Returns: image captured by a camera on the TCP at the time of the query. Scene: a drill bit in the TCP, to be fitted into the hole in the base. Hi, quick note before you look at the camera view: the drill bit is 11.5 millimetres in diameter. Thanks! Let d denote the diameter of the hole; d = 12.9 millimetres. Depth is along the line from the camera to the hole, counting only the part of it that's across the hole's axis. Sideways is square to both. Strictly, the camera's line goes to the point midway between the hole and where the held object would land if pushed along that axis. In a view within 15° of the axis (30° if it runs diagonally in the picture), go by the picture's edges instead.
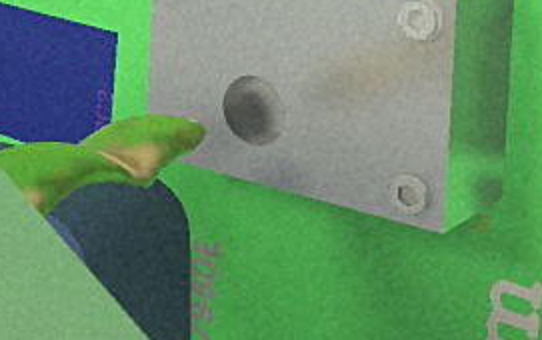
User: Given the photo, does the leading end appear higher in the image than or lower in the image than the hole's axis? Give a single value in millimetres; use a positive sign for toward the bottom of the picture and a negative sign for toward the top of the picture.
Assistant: +0.6

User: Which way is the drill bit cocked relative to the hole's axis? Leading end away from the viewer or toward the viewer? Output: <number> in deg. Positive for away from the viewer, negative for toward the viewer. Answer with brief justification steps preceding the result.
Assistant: If it were straight, the drill bit would be seen about 35° from end-on
It's seen about 34° from end-on
Its rear end leans 35 - 34 = 1° toward the viewer, so its leading end points away from the viewer
Final answer: +1

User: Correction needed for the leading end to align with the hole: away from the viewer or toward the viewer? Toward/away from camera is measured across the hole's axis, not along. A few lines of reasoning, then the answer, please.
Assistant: Leading end at (179, 140), hole at (253, 110)
Gap along the axis ≈ 27.4 mm
Pushed straight in, it lands at (261, 111)
Its miss has a component of 6.7 px toward the viewer
Scale that way ≈ 4.7 px/mm
Offset = 6.7 / 4.7 = 1.4 mm
Final answer: away
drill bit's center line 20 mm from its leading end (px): (110, 160)
